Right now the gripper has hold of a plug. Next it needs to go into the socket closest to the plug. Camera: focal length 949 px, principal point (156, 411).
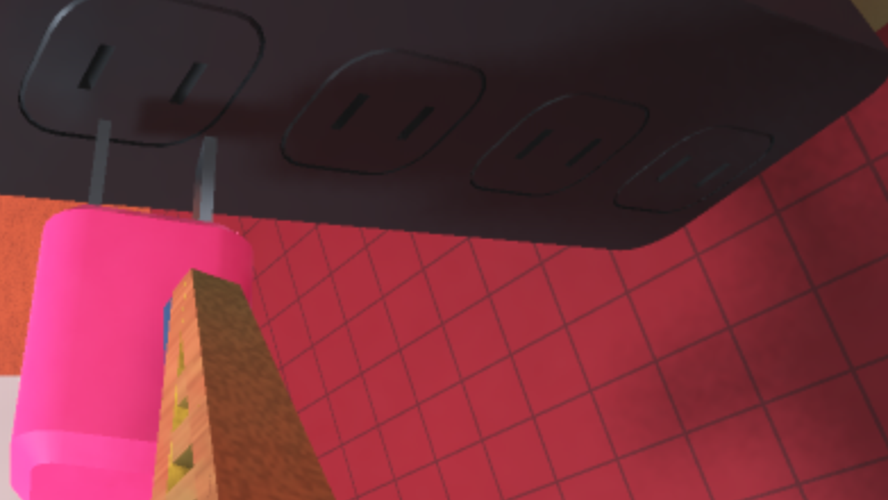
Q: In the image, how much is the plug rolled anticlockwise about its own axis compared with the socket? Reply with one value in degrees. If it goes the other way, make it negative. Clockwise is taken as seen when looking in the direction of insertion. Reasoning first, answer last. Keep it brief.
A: Across its leading end, its midline runs from (97, 134) to (212, 152)
Matched to the socket, that would run from (102, 121) to (205, 164)
So it's rolled about 20° anticlockwise
Answer: 20

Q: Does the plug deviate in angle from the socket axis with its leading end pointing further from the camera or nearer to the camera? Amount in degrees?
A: 7° further

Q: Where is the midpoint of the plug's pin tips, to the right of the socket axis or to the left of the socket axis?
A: left

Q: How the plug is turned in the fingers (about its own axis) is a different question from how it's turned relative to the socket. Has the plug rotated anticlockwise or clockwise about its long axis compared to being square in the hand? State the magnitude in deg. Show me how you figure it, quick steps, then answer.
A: Across its leading end, its midline runs from (97, 134) to (212, 152)
Square in the fingers, that would run from (101, 123) to (206, 163)
So it's rolled about 18° anticlockwise
Answer: 18° anticlockwise

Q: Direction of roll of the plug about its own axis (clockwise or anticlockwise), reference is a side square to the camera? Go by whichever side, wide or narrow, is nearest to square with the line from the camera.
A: clockwise

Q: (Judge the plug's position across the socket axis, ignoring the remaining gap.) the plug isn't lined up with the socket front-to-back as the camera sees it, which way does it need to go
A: forward, toward the camera

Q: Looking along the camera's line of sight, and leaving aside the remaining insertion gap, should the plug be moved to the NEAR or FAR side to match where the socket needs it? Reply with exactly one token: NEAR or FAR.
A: NEAR

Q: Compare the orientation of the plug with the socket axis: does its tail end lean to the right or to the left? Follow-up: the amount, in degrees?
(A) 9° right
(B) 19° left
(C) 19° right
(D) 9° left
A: B

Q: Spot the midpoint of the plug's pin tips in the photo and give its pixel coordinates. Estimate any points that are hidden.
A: (155, 143)

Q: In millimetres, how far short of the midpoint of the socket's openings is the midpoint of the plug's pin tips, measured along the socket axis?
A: 5.5 mm

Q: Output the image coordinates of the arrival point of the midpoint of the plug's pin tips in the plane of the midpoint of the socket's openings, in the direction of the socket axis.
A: (143, 109)

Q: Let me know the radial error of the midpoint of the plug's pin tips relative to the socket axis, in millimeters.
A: 5.7
